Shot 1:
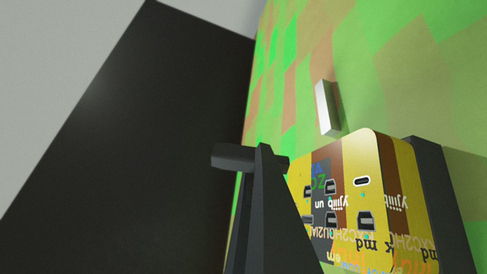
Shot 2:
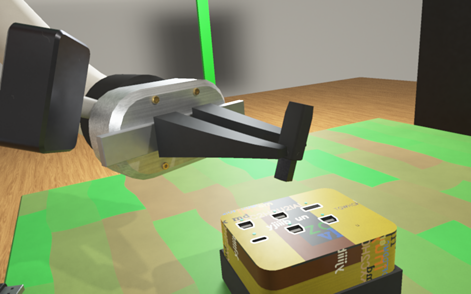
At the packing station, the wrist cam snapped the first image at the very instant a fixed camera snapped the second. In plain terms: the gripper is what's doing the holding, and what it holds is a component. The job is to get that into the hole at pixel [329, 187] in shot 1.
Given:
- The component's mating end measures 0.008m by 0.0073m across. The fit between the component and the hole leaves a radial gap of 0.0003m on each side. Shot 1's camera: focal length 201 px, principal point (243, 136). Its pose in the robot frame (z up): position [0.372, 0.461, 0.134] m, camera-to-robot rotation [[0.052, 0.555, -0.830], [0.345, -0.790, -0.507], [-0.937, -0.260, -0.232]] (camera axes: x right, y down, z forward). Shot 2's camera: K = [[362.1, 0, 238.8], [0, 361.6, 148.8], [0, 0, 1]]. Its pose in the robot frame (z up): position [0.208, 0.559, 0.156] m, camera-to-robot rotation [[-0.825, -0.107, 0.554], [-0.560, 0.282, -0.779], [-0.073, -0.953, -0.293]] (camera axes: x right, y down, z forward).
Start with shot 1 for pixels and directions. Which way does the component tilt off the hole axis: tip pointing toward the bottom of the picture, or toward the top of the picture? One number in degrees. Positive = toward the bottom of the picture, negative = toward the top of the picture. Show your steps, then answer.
Tip at (288, 164)
30 mm back along its center line: (232, 157)
If it were straight, that would be at (235, 151)
The difference has a component of 6.1 px toward the bottom of the picture
At about 1.93 px/mm, that's 6.1 / 1.93 = 3.2 mm
Its rear end leans asin(3.2 / 30) = 6° that way, so its tip points toward the top of the picture
Answer: -6

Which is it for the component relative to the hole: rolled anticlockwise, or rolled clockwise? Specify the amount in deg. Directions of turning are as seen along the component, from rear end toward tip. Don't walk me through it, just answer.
anticlockwise, 25°

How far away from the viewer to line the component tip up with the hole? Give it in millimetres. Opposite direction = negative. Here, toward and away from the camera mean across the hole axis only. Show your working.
Shot 1: tip at (288, 164), hole at (329, 187)
Shot 2: tip at (283, 179), hole at (295, 229)
Let g be the gap along the axis, d the offset away from shot 1's camera, and s the offset downward in shot 1
s ≈ -6.5 mm
In shot 1 it looks 21.9 mm out along the axis: 0.78 g + 0.63 d + 0.02 s = 21.9
In shot 2 it looks -5.4 mm across the axis (right is positive): 0.98 d - 0.2 s = -5.4
Solving: g = 33.8 mm, d = -6.8 mm
Answer: 6.8

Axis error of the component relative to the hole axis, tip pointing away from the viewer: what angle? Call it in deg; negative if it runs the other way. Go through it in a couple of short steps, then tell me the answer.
If it were straight, the component would be seen about 63° from end-on
It's seen about 79° from end-on
Its rear end leans 79 - 63 = 16° away from the viewer, so its tip points toward the viewer
Answer: -16

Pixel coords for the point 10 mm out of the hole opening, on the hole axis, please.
(315, 183)

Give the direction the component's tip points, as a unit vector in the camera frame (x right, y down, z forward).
[0.99, 0.13, -0.04]

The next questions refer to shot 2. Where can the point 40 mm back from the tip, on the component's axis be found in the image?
(301, 104)

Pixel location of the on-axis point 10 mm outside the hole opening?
(295, 213)

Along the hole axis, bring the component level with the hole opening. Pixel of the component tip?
(285, 236)

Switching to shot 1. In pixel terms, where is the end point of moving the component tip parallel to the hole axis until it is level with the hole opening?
(340, 178)

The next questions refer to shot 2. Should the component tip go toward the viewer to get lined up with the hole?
no

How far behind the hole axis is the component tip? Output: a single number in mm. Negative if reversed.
-7.6

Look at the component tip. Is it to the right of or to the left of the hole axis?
left

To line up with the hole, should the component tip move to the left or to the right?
right
